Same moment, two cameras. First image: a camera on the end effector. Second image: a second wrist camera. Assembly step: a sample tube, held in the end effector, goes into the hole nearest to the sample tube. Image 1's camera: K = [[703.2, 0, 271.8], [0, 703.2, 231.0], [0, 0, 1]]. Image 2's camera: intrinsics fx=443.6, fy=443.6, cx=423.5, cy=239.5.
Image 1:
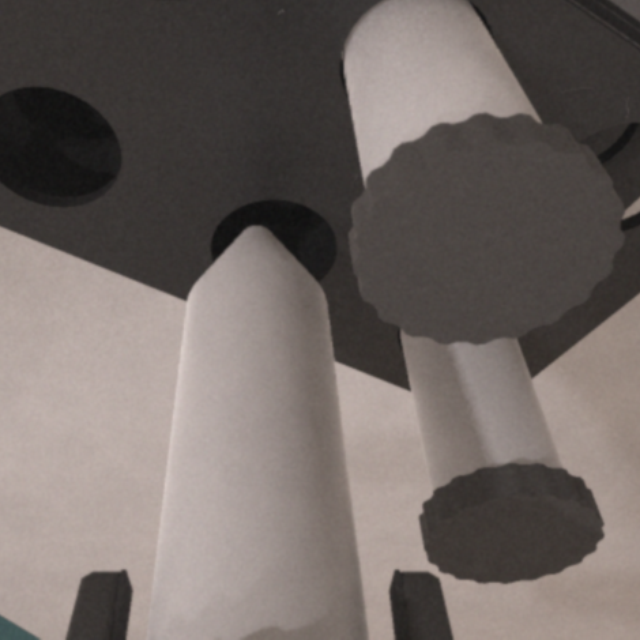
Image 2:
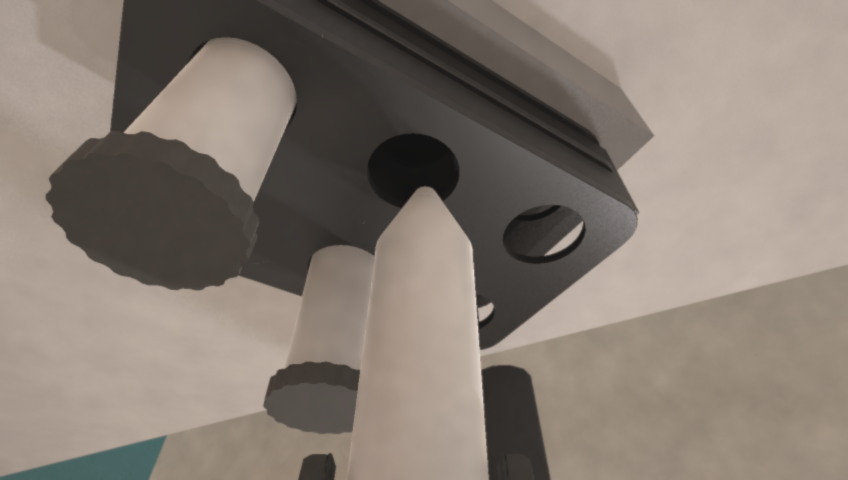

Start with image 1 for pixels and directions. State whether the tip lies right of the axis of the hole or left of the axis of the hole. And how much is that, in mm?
4 mm left
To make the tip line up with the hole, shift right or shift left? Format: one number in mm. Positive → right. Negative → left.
4
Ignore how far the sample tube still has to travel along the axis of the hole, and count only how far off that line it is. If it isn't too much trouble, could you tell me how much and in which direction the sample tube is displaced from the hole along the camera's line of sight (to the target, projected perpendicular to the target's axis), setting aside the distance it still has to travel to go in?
6 mm toward the camera
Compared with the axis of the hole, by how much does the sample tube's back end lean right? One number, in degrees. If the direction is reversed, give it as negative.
1
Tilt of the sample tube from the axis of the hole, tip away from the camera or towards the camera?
away
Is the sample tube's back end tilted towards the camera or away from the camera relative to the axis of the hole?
towards
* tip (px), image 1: [256, 238]
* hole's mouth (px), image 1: [273, 250]
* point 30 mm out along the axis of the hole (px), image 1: [274, 350]
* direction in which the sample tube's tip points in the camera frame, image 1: [-0.02, -0.58, 0.82]
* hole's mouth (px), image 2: [413, 174]
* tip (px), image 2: [425, 194]
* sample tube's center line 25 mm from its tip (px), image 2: [423, 255]
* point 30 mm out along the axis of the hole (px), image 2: [411, 241]
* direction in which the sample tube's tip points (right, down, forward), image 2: [0.02, -0.74, 0.67]
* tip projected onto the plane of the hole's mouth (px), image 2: [425, 189]
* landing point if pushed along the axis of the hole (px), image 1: [256, 230]
